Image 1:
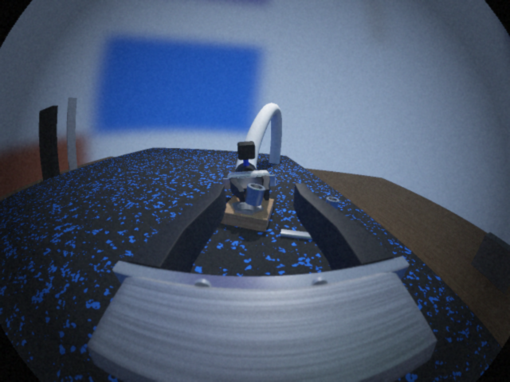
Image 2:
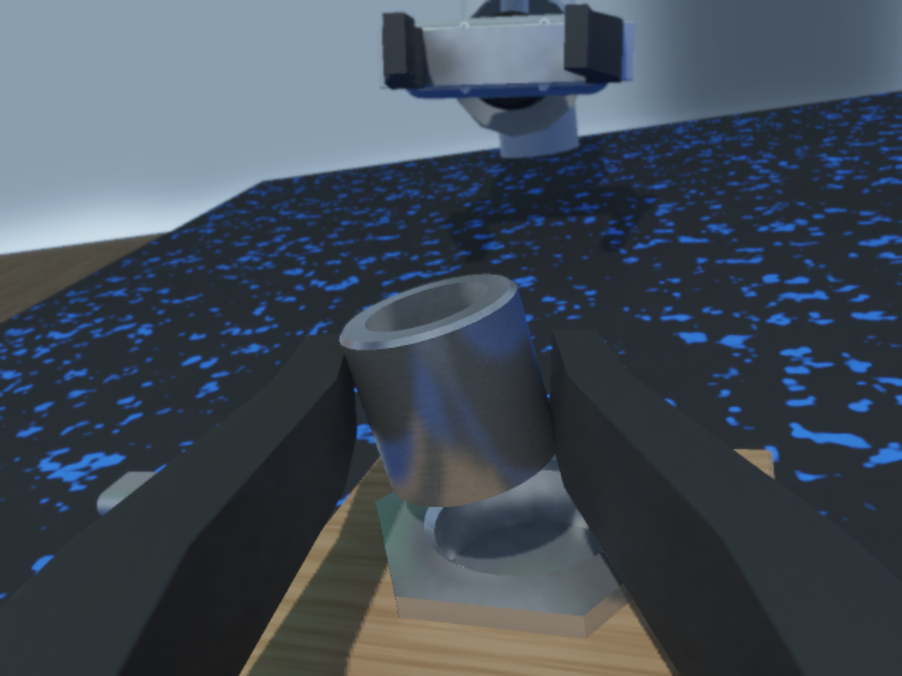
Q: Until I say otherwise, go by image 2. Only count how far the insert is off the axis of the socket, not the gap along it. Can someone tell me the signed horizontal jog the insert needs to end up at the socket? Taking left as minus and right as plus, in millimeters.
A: +7 mm
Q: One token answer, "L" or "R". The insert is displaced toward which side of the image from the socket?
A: L
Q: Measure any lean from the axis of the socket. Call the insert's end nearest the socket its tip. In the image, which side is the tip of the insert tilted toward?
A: Right
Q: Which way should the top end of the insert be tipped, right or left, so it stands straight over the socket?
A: It should be tipped right.
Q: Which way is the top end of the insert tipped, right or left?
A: It's tipped left.
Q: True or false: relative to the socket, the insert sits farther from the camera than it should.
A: True
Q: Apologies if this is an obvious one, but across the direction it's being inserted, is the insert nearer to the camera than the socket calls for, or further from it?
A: further
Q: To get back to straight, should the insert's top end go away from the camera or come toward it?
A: Toward
